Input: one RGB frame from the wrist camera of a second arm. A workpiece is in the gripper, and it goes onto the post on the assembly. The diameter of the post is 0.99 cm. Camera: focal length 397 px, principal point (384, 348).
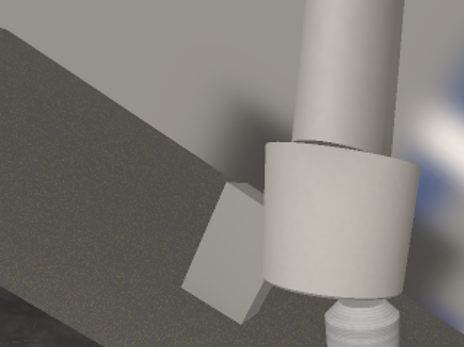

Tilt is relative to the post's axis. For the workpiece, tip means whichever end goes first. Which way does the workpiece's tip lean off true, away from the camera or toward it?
Toward
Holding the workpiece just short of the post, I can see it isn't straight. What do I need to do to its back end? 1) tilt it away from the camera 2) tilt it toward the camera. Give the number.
2
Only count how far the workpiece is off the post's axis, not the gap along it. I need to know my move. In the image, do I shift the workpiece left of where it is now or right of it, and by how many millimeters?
Right of it, 3.4 mm
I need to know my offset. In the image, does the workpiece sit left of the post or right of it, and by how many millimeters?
Left of it, 3.4 mm
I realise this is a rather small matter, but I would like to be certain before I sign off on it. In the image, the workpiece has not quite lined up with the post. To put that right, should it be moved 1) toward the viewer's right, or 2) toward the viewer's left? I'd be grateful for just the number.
1
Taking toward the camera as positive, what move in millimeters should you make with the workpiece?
-2.5 mm
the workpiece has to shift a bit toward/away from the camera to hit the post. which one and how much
away, 2.5 mm
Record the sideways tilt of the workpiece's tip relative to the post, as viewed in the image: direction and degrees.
Left, 9°
